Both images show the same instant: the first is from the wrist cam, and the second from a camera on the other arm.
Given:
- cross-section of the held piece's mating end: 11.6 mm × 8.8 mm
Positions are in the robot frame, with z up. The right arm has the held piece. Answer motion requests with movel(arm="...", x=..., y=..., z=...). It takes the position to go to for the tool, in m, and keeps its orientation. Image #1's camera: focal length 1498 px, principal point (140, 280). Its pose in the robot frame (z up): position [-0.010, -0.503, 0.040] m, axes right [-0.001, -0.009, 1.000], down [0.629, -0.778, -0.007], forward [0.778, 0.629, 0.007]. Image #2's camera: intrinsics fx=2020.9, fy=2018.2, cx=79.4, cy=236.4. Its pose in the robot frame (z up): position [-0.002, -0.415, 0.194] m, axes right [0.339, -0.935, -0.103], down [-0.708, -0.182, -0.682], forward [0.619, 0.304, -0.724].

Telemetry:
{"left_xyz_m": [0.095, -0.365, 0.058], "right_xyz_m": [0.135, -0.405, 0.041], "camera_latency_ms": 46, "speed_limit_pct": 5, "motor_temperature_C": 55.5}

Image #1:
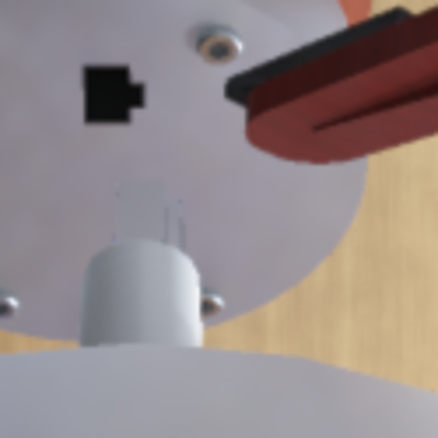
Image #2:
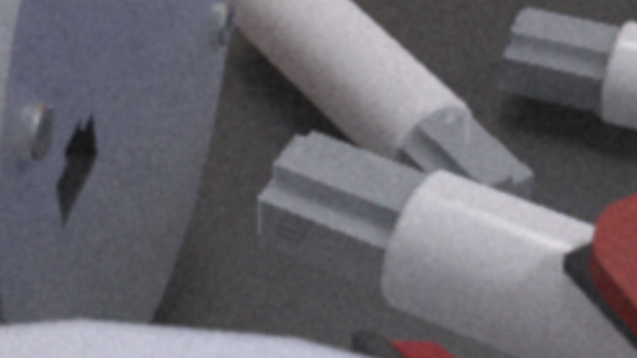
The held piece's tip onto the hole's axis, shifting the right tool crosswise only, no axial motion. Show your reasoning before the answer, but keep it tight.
Now at [0.135, -0.405, 0.041]
Move by [0.001, 0.000, -0.005]
x: 0.135 + 0.001 = 0.136
y: -0.405 + 0.000 = -0.405
z: 0.041 - 0.005 = 0.036
Final answer: movel(arm="right", x=0.136, y=-0.405, z=0.036)
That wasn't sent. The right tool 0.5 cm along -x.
movel(arm="right", x=0.130, y=-0.405, z=0.041)
